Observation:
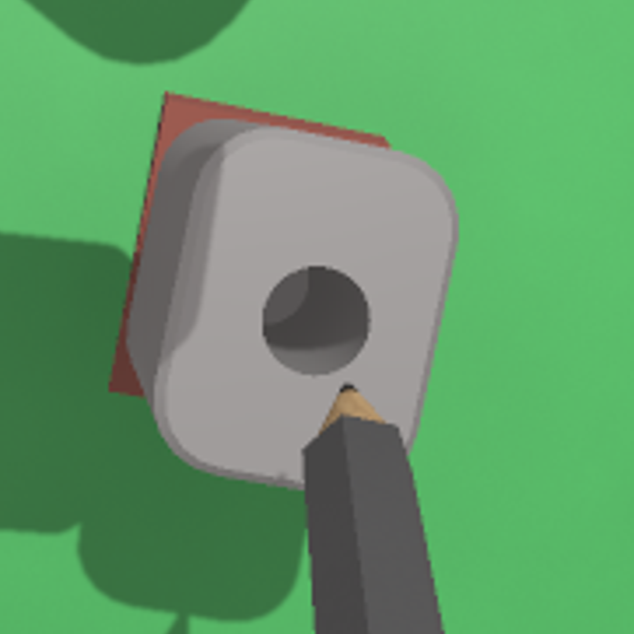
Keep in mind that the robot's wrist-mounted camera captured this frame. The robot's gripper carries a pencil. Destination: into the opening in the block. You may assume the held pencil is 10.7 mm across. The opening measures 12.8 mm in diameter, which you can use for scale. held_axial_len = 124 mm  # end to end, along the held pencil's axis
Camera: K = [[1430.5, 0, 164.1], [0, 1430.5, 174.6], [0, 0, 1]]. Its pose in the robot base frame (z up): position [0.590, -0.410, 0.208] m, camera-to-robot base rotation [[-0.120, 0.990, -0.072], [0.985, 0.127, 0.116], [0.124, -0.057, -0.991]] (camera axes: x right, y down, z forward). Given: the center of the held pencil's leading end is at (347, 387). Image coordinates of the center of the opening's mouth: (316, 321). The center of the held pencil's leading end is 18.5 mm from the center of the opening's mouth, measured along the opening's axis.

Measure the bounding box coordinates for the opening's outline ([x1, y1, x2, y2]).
[262, 266, 370, 375]
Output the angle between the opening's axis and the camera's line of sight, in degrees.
15
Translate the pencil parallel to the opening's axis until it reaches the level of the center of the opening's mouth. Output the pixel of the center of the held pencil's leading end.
(311, 353)
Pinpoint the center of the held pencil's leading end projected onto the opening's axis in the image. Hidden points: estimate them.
(353, 350)
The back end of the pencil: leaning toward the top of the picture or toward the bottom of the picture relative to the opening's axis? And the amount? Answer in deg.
18 degrees down
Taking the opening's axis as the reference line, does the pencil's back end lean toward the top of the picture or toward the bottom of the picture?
Down
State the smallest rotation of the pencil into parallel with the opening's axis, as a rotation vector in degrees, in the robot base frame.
[-6, -19, 1]
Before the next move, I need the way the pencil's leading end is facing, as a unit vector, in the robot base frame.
[-0.43, 0.11, -0.89]
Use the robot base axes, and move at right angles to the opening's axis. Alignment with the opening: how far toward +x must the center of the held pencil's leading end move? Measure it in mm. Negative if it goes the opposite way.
-3.8
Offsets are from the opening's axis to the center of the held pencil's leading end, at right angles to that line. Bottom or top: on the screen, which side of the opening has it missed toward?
bottom
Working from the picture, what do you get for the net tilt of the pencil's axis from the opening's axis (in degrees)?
20
